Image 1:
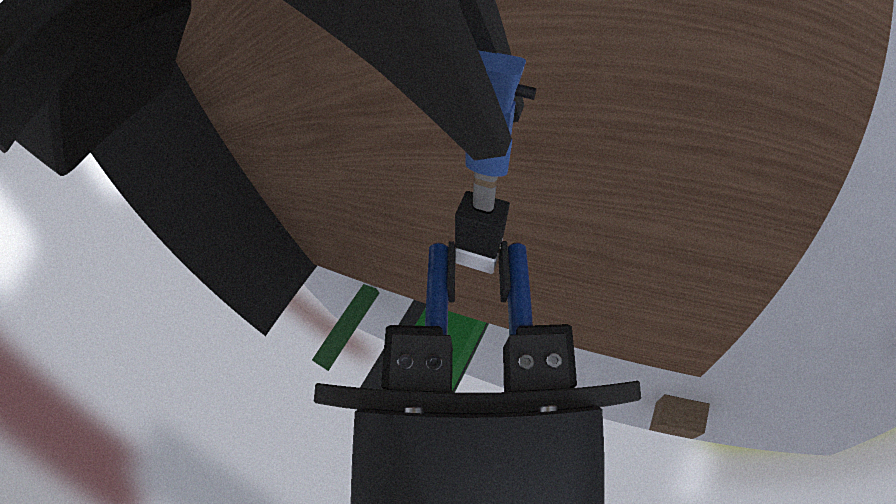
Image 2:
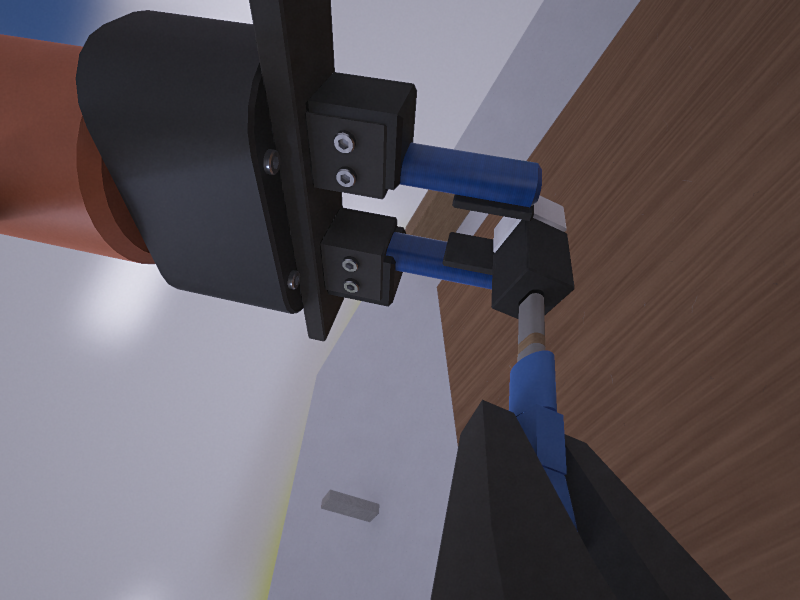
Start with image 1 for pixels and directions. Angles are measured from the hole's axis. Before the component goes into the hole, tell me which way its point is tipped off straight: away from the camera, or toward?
Away
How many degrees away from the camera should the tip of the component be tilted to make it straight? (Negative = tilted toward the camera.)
-2.0°
